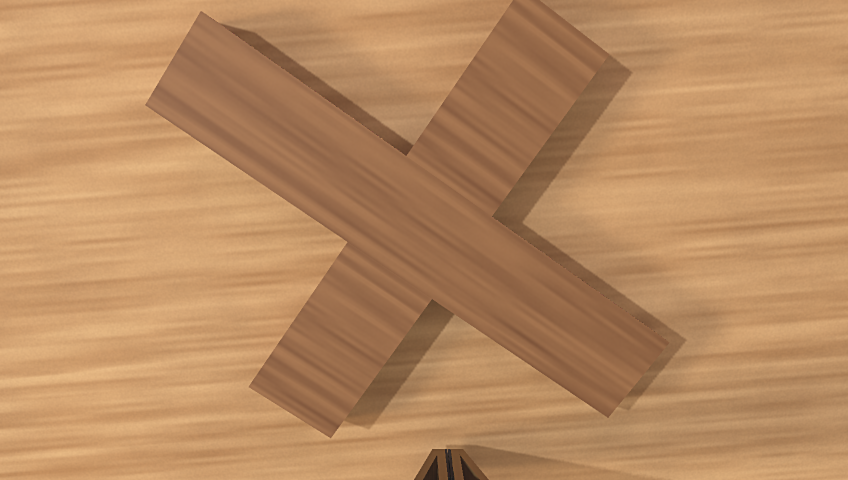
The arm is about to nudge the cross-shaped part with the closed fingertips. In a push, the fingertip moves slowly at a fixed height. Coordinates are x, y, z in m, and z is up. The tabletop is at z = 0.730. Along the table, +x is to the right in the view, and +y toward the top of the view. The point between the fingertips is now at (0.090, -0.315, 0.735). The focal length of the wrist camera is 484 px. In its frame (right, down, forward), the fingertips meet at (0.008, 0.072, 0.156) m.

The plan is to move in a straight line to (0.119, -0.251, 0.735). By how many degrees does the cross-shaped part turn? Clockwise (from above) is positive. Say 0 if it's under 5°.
-21
